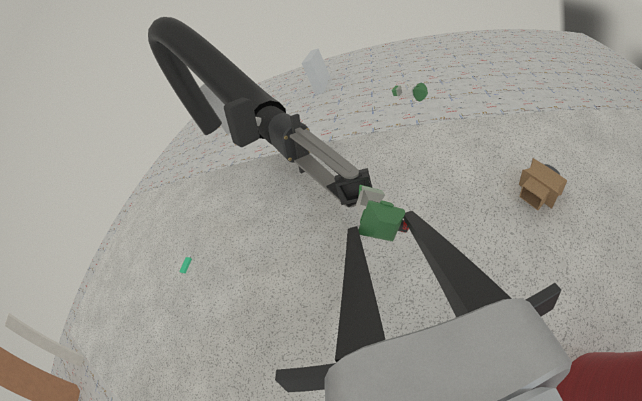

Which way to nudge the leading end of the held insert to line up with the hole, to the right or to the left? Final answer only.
left

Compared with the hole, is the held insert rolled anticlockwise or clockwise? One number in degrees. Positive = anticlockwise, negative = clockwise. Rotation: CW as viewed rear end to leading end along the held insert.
-31

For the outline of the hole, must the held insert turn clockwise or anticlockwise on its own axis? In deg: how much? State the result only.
31° anticlockwise

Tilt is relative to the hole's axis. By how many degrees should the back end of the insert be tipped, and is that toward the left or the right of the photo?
7°, toward the left.

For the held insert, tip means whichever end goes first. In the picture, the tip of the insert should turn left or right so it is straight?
right

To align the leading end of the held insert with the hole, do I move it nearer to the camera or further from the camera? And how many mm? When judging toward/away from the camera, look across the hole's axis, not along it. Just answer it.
1.6 mm further

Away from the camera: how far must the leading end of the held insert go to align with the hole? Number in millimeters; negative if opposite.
1.6
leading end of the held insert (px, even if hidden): [368, 194]
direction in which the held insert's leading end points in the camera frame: [0.00, -0.39, 0.92]
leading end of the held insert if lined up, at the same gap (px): [354, 196]
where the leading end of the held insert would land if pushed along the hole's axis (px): [367, 188]
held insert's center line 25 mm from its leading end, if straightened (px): [370, 206]
